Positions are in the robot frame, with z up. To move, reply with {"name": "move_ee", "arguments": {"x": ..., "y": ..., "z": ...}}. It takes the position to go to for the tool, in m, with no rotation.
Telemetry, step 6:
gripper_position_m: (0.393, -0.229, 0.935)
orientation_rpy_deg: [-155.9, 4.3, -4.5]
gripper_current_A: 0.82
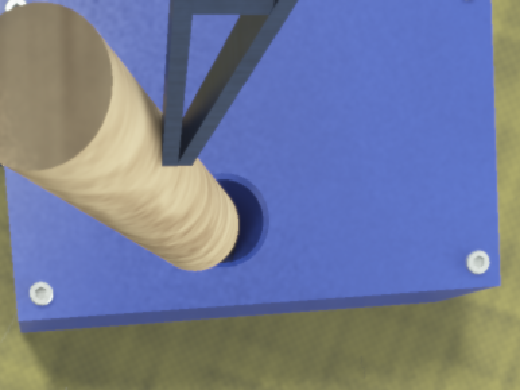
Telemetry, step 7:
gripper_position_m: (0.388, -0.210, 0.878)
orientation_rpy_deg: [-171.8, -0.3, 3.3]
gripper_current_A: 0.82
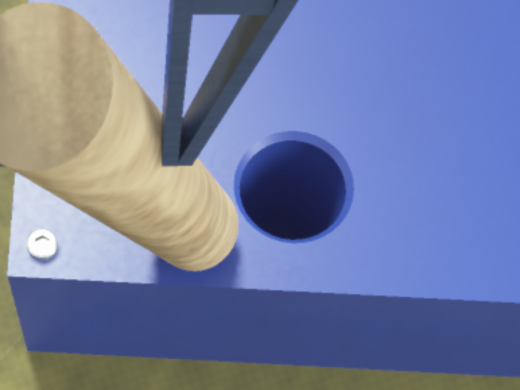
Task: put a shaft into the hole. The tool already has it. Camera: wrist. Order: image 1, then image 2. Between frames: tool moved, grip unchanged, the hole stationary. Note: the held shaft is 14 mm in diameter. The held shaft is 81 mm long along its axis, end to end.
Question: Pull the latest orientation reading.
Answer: [-171.8, -0.3, 3.3]
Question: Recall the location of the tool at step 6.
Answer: (0.393, -0.229, 0.935)
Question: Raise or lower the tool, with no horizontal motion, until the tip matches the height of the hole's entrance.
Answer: {"name": "move_ee", "arguments": {"x": 0.388, "y": -0.210, "z": 0.874}}
